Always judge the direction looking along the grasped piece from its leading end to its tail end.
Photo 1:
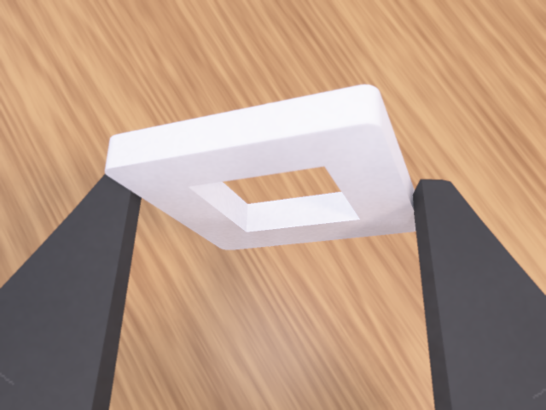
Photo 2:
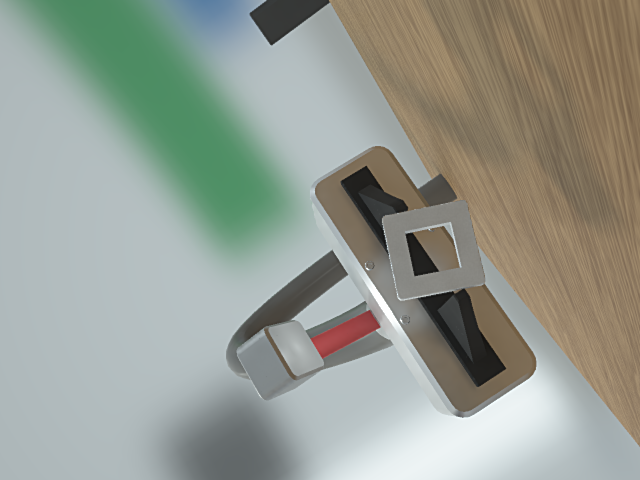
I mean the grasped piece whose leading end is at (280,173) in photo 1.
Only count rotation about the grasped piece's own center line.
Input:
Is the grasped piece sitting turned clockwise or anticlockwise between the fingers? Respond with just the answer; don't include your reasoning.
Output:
clockwise
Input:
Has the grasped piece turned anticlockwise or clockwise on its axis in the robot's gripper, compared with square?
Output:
clockwise
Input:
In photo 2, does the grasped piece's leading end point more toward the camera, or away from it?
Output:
toward
